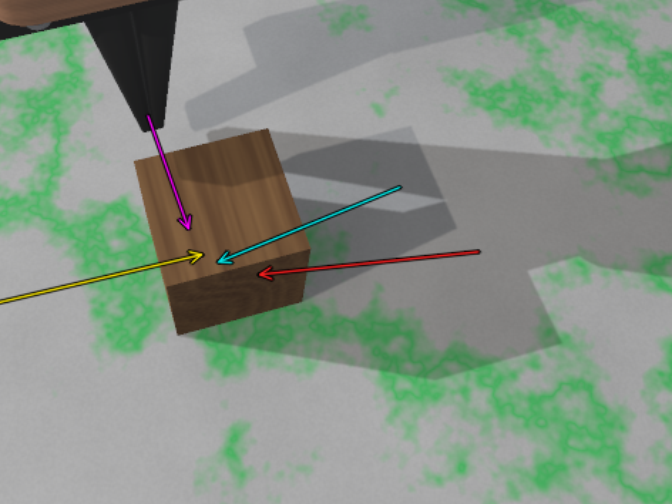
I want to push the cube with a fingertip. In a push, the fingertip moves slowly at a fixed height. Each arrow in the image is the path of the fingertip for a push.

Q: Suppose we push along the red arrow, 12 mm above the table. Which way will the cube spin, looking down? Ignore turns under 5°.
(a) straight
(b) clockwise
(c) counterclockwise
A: b
